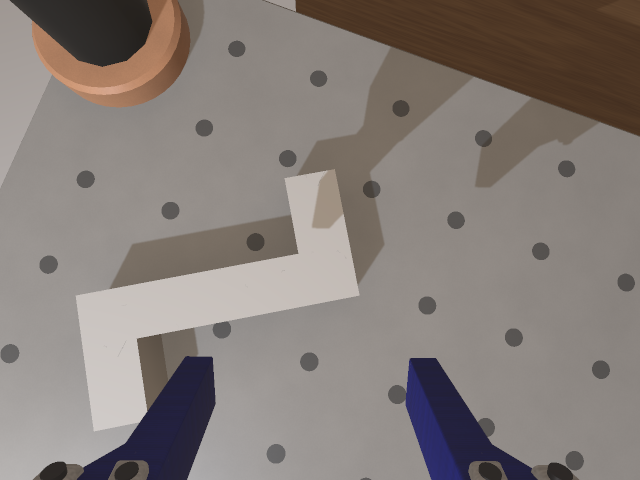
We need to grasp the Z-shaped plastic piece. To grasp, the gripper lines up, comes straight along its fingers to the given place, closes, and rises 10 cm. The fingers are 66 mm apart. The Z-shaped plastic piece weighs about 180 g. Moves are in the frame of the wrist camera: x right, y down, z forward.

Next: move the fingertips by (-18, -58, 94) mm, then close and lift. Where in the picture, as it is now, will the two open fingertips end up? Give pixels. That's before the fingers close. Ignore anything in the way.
(228, 223) and (339, 225)

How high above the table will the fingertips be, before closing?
13 mm

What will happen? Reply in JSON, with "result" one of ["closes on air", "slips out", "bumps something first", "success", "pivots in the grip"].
{"result": "bumps something first"}

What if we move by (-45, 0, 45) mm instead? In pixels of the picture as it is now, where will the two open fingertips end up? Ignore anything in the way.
(144, 343) and (287, 344)

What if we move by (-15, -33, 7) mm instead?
(178, 282) and (360, 284)

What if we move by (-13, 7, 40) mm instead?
(210, 362) and (357, 363)

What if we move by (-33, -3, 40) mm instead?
(166, 340) and (313, 341)
